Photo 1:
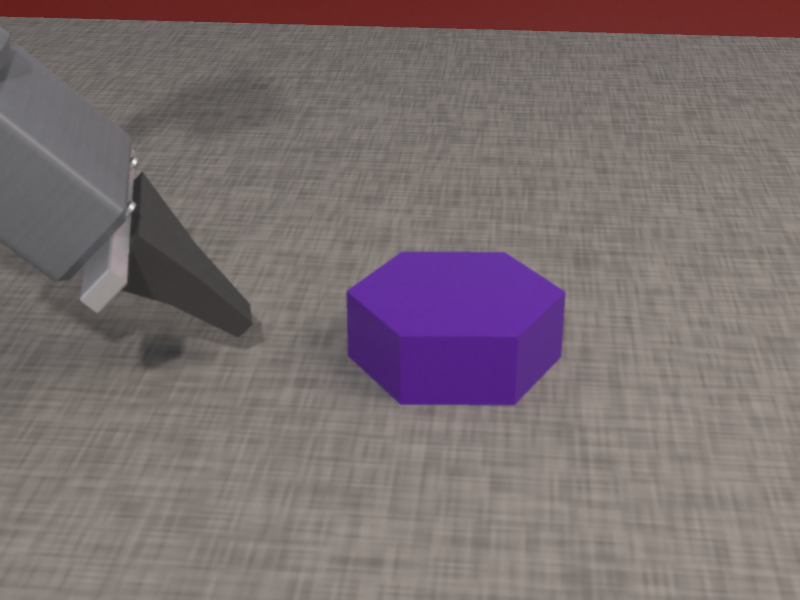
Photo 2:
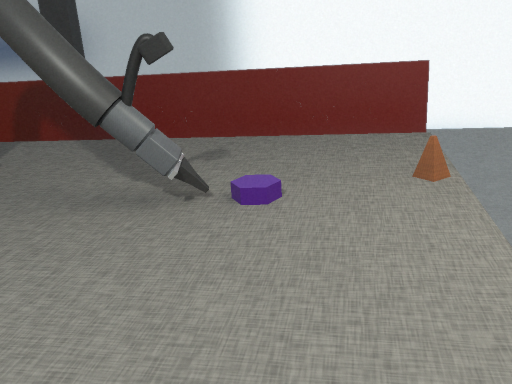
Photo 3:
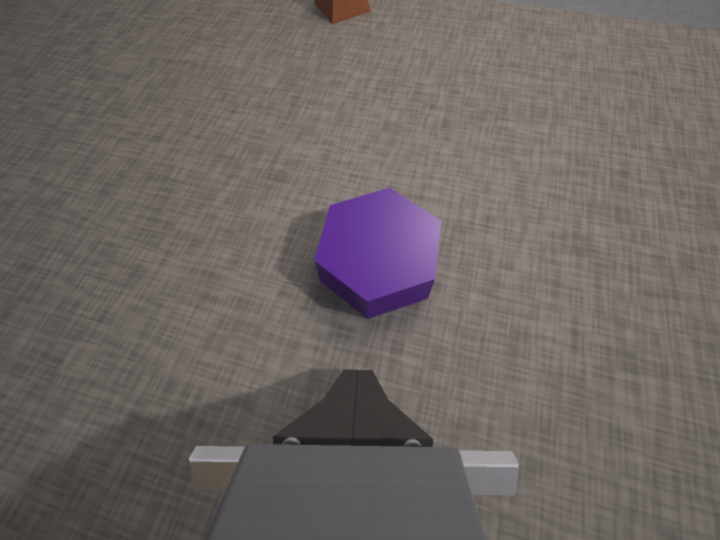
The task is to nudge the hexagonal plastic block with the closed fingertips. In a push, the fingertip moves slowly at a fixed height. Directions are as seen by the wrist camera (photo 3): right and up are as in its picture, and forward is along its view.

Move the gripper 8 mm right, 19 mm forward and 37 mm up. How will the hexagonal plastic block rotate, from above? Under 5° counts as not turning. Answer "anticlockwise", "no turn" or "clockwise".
no turn
